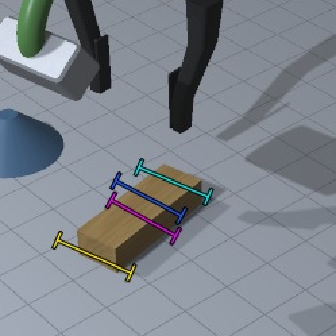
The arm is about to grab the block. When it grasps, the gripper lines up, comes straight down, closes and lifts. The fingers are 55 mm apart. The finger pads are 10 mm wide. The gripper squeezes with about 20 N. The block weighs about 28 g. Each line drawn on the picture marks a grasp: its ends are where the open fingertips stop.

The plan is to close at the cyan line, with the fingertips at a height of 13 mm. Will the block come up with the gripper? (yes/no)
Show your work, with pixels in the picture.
Open fingertips: (138, 167) and (208, 196)
Way in: clear.
The fingers overlap it by 6 mm from their tips.
Width at the pads: 29 mm
Once gripped, the pads press on it head-on.
Weight: about 28 g
Center of mass: (141, 216), 37 mm horizontally from the middle of where it's gripped
The pads can hold that.
Answer: yes
